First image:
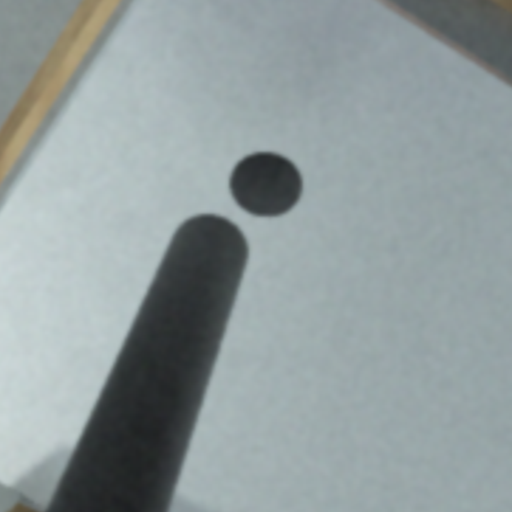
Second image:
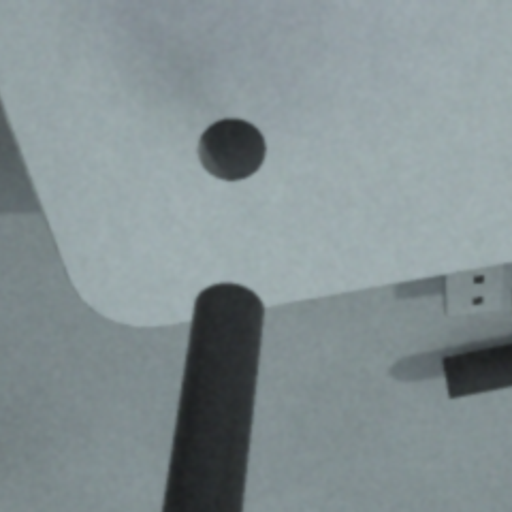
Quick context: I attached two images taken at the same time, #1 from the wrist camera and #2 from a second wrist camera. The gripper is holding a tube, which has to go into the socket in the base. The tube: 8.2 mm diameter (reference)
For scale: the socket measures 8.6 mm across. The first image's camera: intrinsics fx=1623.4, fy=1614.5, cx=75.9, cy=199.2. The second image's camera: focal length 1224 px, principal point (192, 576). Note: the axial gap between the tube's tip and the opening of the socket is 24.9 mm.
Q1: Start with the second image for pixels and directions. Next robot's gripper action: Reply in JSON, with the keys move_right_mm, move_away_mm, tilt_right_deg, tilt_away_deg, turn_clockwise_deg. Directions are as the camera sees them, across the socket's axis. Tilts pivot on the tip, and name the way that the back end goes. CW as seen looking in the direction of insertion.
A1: {"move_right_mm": 0.1, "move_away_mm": -5.8, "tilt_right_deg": 5, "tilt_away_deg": -7, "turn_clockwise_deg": 0}
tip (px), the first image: (209, 251)
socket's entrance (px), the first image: (265, 184)
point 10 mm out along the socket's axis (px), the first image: (258, 223)
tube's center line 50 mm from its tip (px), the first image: (121, 476)
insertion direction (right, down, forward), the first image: [0.18, -0.44, 0.88]
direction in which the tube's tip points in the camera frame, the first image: [0.21, -0.31, 0.93]
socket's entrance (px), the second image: (231, 150)
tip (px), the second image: (229, 309)
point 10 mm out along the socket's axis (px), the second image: (231, 194)
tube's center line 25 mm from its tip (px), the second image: (206, 478)
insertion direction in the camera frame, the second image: [0.03, -0.75, 0.66]
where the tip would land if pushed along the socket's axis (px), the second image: (230, 191)
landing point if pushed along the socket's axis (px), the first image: (232, 150)
